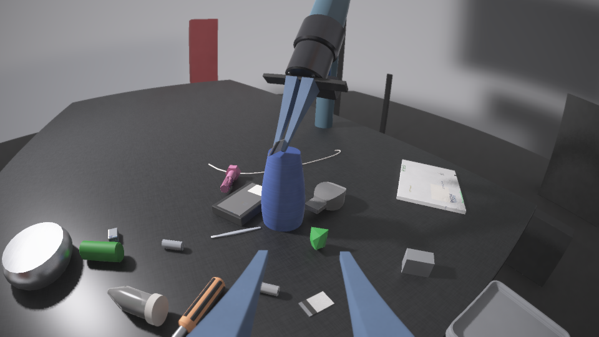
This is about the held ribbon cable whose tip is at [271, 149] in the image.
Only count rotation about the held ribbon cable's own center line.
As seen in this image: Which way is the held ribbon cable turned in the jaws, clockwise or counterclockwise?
clockwise
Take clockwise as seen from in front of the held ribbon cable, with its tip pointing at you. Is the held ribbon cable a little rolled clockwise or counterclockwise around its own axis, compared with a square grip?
clockwise
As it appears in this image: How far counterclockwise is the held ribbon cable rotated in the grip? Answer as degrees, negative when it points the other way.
-26
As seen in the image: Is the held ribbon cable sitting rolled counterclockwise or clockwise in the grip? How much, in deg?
clockwise, 26°
